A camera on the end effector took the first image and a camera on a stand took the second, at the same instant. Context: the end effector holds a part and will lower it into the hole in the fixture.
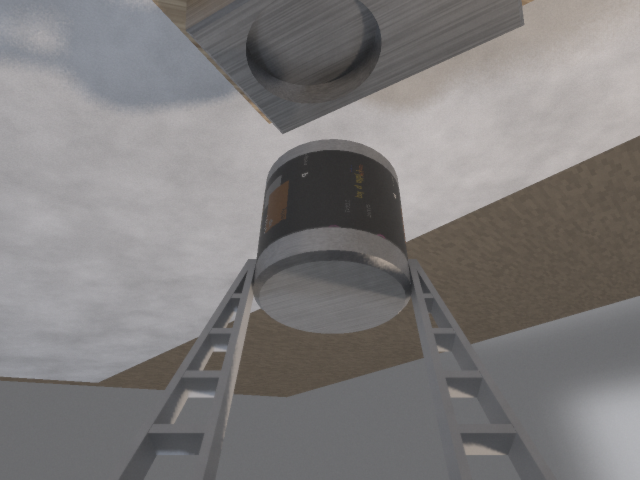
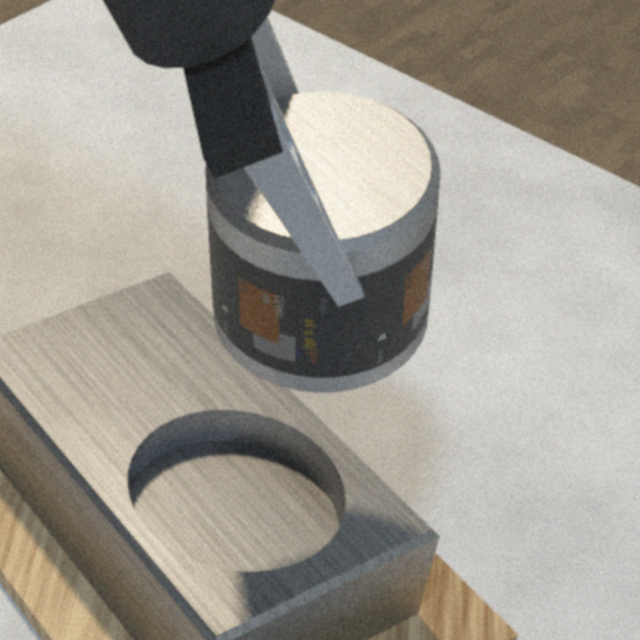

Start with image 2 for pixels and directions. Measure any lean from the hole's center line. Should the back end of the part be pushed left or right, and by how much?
Right, 6°
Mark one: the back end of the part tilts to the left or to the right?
left
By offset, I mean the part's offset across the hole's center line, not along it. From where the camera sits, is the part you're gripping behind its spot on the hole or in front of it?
Behind
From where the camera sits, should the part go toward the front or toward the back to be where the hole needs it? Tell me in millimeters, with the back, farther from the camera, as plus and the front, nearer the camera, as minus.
-4.5 mm
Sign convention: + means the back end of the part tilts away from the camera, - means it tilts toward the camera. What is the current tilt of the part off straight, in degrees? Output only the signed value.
-9
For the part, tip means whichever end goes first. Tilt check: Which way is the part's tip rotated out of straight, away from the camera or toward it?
The tip is rotated 9° away from the camera.
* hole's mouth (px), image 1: (314, 53)
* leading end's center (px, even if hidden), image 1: (332, 186)
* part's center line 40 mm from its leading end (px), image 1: (332, 279)
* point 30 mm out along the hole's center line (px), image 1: (322, 108)
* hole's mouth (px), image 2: (235, 486)
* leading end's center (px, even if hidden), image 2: (319, 315)
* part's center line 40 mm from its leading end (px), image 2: (321, 190)
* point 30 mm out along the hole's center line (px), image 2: (249, 399)
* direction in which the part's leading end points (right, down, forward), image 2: [0.13, 0.69, 0.72]
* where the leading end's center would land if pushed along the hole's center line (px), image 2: (288, 483)
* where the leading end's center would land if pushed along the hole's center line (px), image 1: (316, 79)
